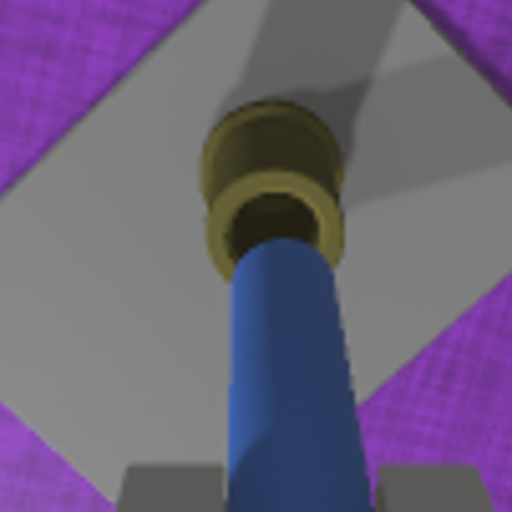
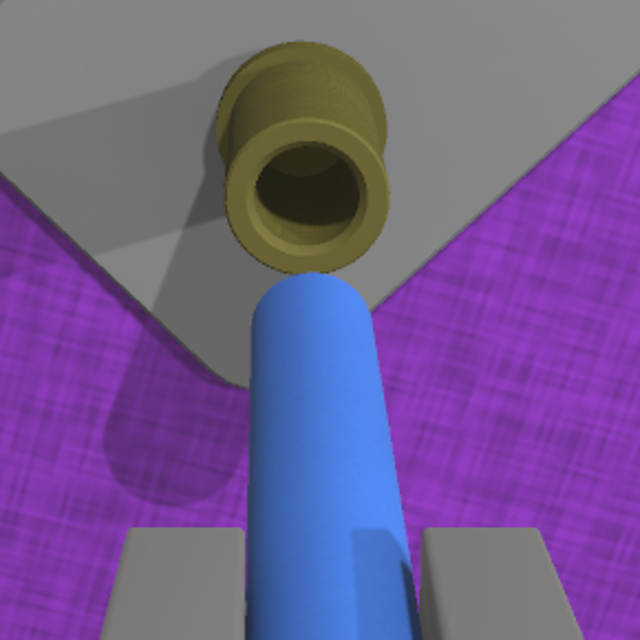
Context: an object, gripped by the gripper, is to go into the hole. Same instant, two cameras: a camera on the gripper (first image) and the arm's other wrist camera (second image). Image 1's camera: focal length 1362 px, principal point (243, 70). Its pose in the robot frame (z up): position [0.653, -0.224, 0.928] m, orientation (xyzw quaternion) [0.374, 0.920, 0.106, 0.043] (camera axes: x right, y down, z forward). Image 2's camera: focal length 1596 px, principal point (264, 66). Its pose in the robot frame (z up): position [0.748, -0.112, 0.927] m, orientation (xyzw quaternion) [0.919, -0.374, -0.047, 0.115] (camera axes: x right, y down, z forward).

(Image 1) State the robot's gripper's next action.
Shift the object 0.6 mm to the left and 4.6 mm further from the camera. Then push it straight in.
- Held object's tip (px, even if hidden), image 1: (283, 284)
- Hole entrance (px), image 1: (275, 236)
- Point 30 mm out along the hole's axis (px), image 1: (280, 311)
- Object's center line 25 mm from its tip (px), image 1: (289, 364)
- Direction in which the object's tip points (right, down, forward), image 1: [0.00, -0.23, 0.97]
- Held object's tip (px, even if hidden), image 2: (311, 325)
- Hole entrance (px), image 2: (306, 199)
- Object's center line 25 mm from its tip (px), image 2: (318, 424)
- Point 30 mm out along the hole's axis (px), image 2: (313, 282)
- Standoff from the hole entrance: 31.7 mm
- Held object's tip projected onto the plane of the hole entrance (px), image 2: (304, 231)
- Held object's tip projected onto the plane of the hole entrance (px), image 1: (277, 208)
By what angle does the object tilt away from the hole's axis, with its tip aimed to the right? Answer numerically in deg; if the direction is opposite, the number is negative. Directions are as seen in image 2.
0
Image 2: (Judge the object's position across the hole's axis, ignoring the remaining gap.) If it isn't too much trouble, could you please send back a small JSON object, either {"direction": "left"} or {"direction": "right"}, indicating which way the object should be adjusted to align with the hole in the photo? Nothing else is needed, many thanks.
{"direction": "right"}
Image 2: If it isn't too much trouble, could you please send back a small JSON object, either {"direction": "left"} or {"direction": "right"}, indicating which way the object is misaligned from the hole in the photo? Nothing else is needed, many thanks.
{"direction": "left"}
